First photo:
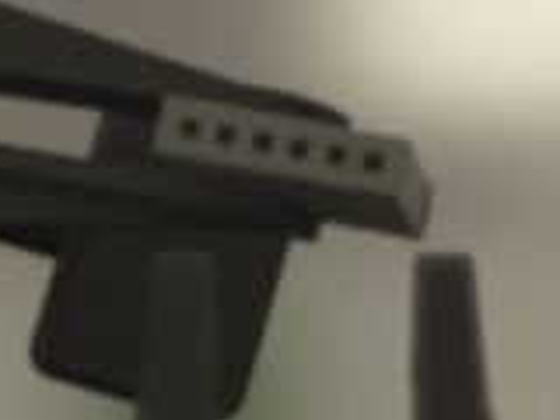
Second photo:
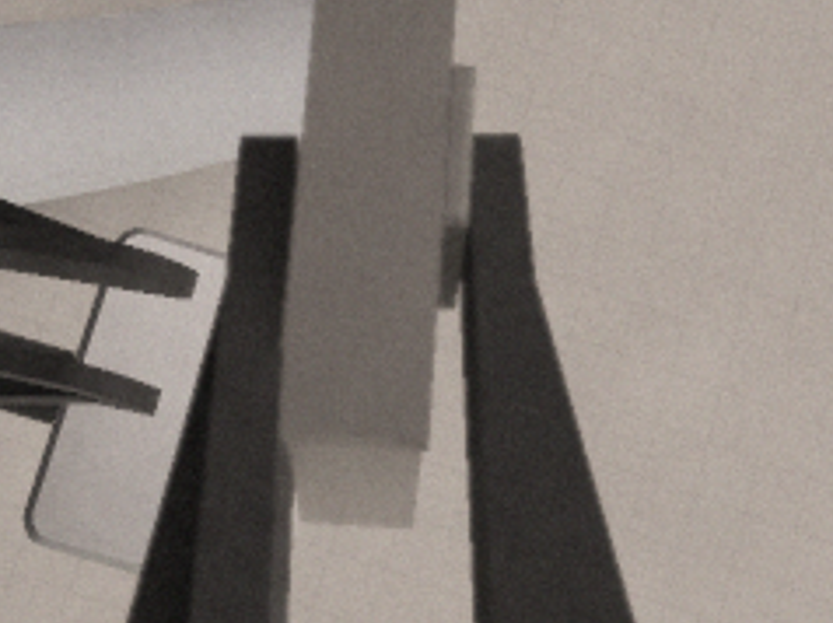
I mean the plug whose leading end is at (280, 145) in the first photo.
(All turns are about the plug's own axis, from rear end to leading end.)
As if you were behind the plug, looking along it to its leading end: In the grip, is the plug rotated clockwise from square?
yes
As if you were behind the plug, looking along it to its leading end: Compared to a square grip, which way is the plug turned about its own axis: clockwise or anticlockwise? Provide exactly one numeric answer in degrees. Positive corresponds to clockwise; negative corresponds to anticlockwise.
4
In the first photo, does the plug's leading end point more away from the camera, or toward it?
toward
